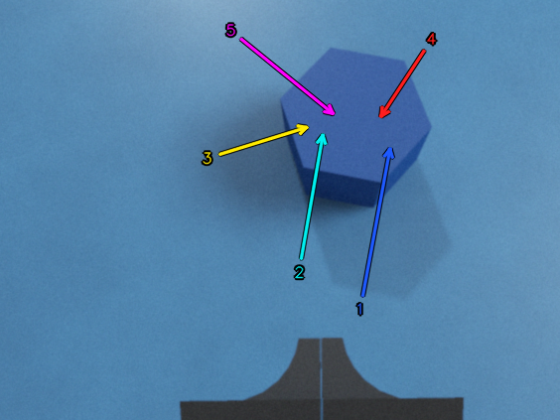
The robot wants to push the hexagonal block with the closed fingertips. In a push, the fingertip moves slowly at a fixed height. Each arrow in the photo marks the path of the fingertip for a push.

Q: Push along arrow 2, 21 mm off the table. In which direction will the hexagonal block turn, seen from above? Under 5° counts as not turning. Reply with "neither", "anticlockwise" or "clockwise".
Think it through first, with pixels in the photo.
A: The push goes from (301, 258) to (322, 135).
In the photo, it goes mostly up.
The center of mass is at (352, 131).
The push's line passes left of the center of mass.
Pushing up, left of the center of mass, turns it clockwise.
Answer: clockwise
